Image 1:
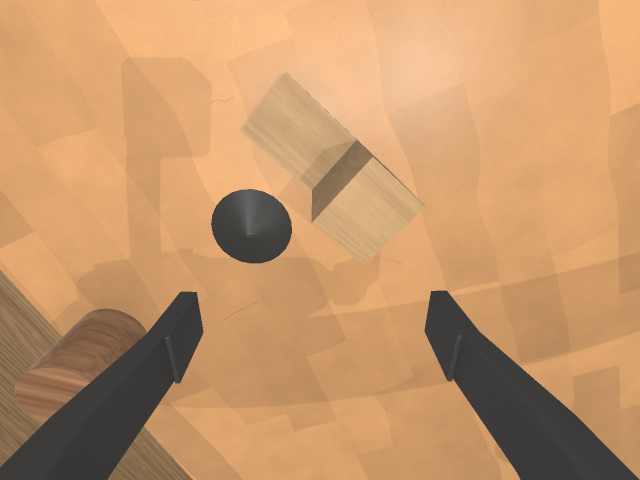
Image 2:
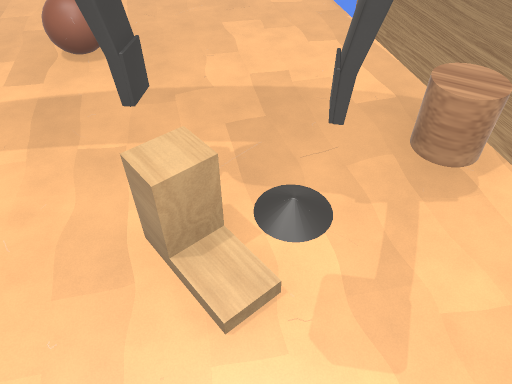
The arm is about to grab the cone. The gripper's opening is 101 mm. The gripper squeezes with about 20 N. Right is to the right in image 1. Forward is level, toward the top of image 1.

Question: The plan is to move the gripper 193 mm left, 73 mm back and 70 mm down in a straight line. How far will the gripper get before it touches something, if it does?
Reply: About 88 mm
